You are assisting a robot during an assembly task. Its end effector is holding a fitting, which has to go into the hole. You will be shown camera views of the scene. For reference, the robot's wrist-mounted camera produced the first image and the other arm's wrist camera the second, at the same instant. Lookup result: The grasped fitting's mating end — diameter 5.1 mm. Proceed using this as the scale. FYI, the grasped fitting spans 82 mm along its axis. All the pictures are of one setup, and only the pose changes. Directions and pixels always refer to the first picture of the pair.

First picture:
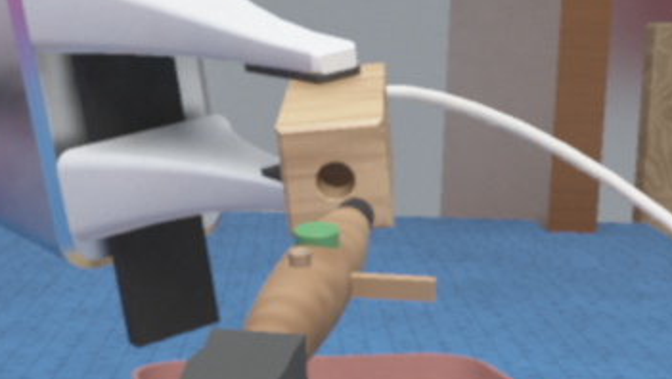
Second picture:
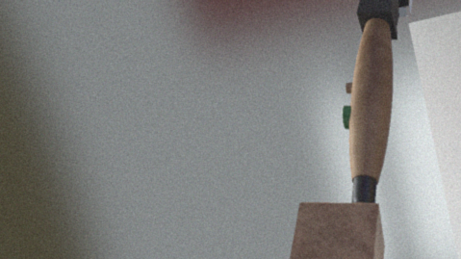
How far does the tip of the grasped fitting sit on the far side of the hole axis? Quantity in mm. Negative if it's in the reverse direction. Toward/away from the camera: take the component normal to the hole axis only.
2

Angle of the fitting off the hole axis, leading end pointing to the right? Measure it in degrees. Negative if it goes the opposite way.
10
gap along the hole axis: 7 mm

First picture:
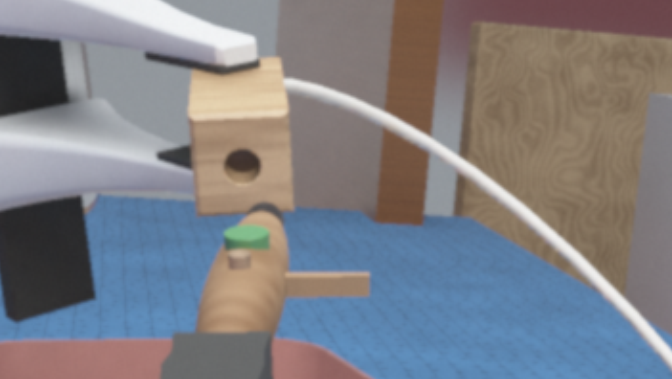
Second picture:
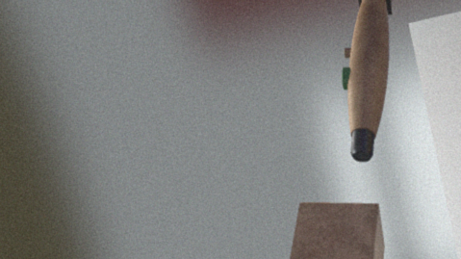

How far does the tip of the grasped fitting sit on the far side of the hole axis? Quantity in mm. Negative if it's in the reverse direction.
1

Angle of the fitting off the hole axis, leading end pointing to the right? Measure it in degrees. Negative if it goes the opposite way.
6
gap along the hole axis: 20 mm
